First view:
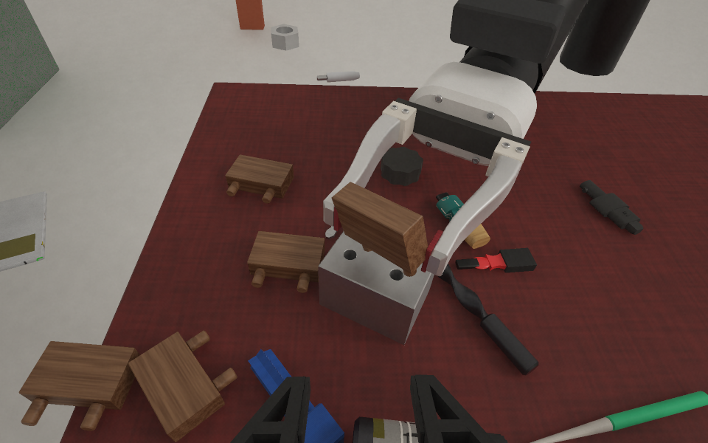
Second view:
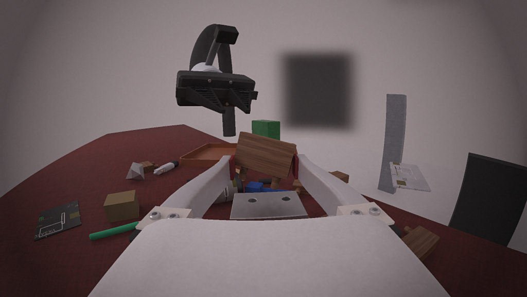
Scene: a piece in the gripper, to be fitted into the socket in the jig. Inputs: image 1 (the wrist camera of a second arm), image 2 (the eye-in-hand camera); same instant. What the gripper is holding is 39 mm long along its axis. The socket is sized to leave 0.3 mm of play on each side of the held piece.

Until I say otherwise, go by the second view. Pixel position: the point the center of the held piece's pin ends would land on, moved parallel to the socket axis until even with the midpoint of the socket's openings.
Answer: (258, 198)
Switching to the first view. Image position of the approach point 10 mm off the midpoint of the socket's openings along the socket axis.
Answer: (374, 252)
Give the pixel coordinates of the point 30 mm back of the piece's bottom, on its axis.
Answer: (377, 219)
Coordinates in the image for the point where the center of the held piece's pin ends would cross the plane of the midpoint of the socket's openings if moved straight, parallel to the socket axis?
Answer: (386, 274)
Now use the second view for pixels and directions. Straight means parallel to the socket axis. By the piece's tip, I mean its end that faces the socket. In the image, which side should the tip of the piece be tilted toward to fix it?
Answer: Right
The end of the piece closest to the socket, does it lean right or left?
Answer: It leans left.
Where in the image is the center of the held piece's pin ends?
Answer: (257, 183)
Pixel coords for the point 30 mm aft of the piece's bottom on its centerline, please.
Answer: (266, 148)
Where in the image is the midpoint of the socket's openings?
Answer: (269, 199)
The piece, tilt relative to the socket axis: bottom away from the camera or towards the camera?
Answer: Towards
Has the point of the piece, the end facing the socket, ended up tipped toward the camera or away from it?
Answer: Toward the camera
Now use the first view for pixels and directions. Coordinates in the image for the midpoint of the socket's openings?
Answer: (372, 264)
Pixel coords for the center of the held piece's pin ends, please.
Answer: (388, 259)
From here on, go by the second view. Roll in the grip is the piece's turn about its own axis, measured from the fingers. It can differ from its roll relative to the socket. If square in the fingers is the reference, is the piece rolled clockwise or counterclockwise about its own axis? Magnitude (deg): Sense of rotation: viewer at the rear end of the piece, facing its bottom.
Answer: Clockwise, 14°
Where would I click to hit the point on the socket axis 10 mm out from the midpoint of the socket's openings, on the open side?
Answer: (269, 188)
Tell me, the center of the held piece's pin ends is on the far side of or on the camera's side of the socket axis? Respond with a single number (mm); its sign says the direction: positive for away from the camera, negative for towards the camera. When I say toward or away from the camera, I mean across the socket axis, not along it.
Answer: 2.5
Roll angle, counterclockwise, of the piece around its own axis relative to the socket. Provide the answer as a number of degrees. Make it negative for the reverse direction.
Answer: -18
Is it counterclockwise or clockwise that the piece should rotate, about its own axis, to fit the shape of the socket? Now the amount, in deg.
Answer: Counterclockwise, 18°
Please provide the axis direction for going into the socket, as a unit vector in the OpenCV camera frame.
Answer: [0.02, 0.98, 0.22]
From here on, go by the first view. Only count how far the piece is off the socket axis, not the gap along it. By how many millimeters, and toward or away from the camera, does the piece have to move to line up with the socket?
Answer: 5.7 mm away from the camera.
